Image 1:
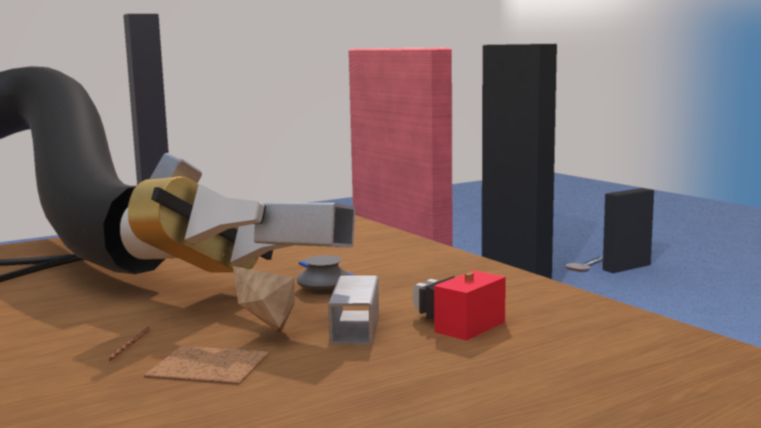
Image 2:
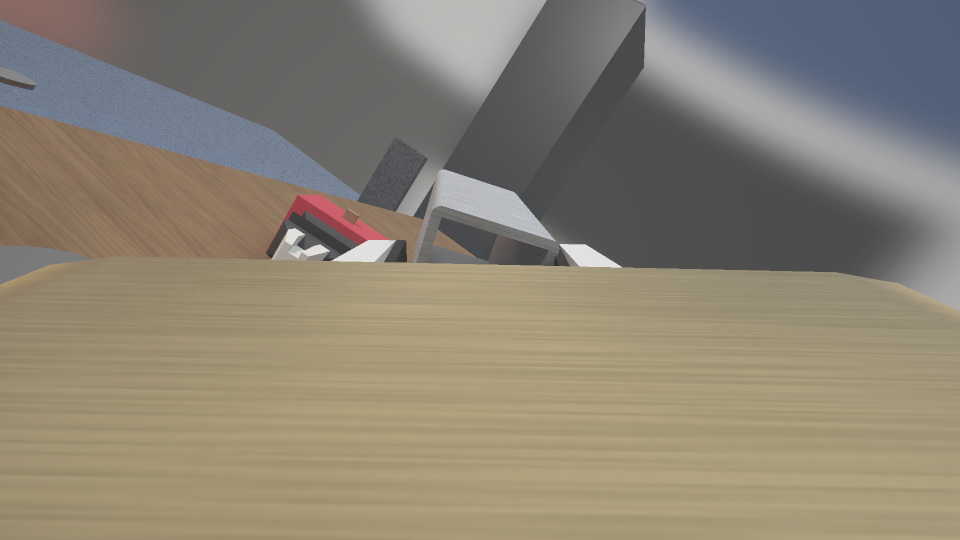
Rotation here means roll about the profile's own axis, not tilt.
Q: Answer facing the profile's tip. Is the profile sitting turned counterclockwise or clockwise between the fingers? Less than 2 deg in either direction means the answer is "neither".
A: counterclockwise

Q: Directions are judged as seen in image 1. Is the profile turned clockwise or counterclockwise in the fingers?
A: counterclockwise

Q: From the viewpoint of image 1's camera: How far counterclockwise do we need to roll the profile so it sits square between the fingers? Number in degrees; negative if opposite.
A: -17

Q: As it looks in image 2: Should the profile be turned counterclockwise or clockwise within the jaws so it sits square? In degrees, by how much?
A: counterclockwise, 17 deg
